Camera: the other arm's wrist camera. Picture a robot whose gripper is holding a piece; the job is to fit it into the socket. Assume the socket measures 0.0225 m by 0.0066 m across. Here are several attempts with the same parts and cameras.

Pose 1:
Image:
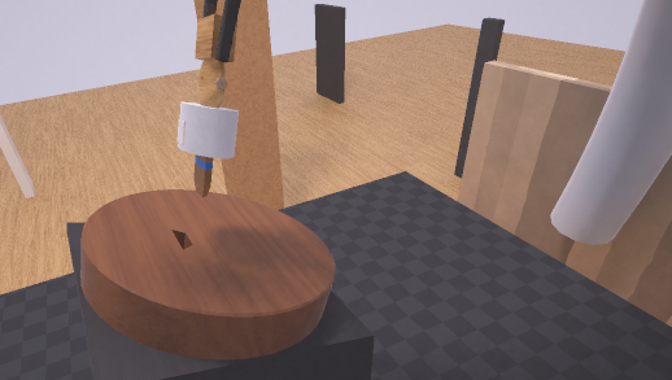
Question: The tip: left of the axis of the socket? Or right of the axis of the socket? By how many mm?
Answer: Right, 6.2 mm
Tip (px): (201, 194)
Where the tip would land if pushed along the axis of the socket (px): (195, 238)

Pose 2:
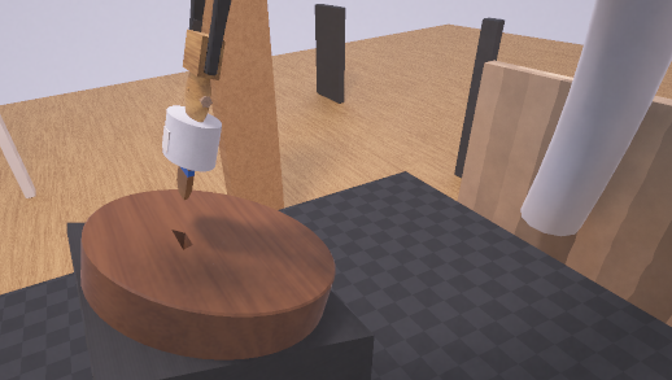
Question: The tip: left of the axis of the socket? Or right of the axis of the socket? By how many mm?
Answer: Left, 2.7 mm
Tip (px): (183, 195)
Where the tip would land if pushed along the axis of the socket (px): (179, 224)

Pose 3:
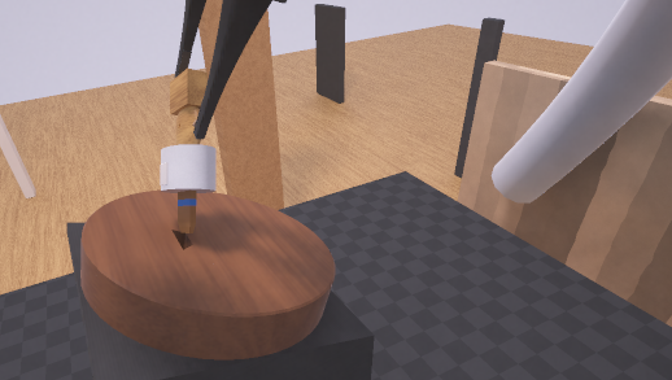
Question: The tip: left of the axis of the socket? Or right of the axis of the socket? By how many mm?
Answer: Right, 1.9 mm
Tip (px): (187, 233)
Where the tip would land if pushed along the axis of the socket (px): (186, 238)

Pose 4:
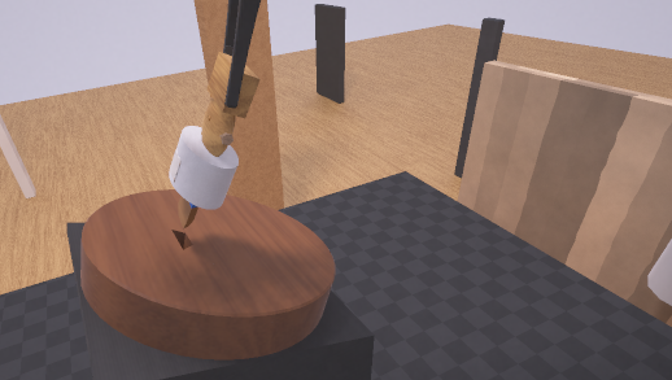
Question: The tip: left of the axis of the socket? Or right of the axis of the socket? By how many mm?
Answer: Left, 1.0 mm
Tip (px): (183, 222)
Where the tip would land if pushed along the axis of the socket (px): (180, 243)

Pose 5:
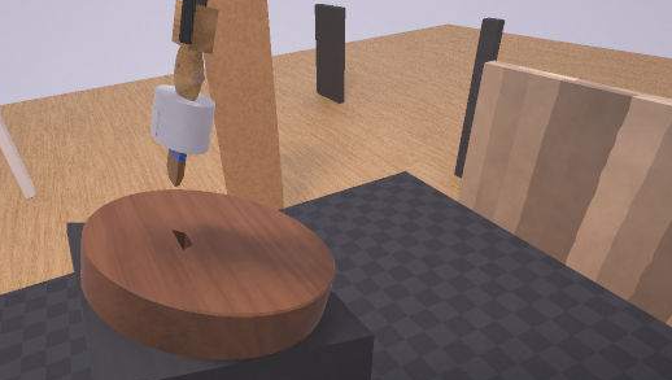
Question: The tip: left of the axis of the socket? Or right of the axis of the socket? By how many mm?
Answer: Left, 7.9 mm
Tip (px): (174, 182)
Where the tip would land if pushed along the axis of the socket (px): (168, 232)
